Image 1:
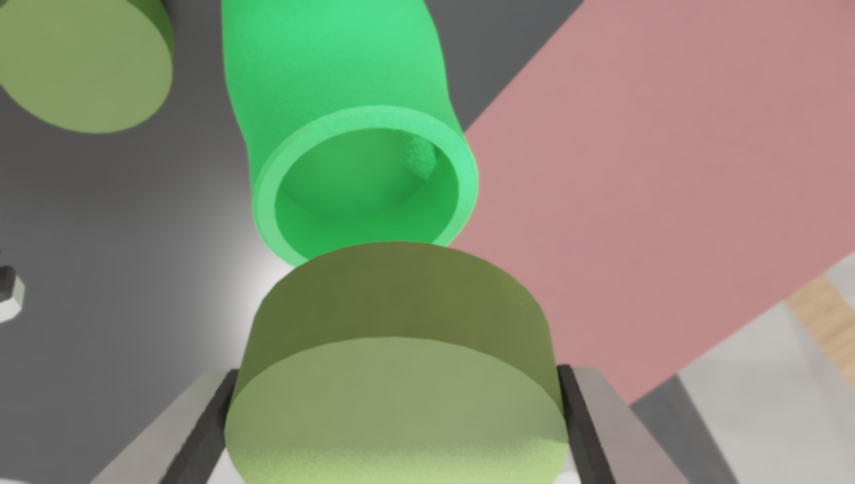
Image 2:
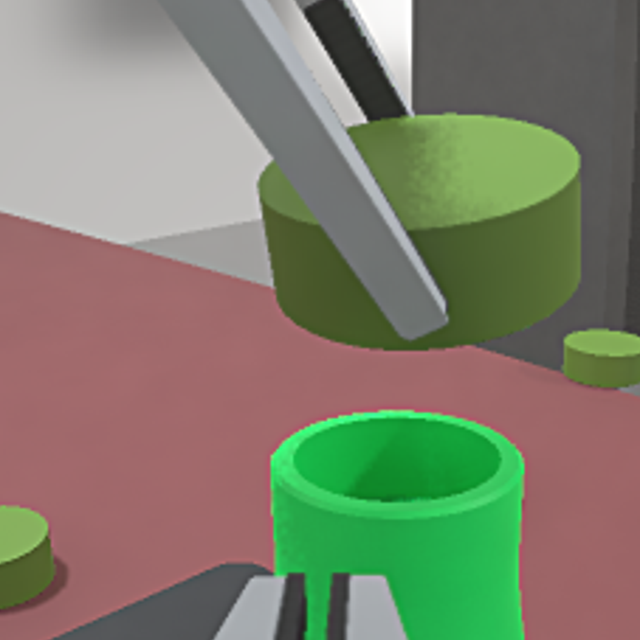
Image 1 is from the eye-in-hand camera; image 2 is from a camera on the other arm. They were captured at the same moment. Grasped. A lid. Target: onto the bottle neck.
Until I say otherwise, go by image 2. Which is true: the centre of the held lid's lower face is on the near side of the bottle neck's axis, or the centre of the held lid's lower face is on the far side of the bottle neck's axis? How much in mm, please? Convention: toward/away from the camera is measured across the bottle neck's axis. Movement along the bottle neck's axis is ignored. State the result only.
0.3 mm to the near side
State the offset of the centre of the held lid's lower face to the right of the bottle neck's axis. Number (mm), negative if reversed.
+4.3
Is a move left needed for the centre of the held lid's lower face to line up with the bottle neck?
yes
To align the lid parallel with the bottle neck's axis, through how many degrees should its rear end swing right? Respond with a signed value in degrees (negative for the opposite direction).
+5
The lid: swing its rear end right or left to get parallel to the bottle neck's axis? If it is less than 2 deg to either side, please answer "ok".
right
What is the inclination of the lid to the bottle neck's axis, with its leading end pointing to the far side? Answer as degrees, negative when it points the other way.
+13
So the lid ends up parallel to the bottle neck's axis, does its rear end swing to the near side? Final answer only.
no
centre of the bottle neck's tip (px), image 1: (369, 205)
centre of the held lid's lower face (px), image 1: (401, 354)
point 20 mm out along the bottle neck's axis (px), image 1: (390, 291)
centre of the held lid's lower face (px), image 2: (427, 272)
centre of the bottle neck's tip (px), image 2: (397, 455)
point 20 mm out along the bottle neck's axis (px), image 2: (397, 329)
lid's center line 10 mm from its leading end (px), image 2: (421, 208)
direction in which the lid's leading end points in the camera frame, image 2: [0.11, 0.83, 0.55]
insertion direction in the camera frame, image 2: [0.01, 0.93, 0.35]
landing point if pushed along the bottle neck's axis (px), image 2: (425, 456)
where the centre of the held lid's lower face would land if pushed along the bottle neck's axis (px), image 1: (370, 224)
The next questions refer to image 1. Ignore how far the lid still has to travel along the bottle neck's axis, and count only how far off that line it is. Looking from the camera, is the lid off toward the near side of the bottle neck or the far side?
Far side
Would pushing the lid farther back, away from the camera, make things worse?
Yes
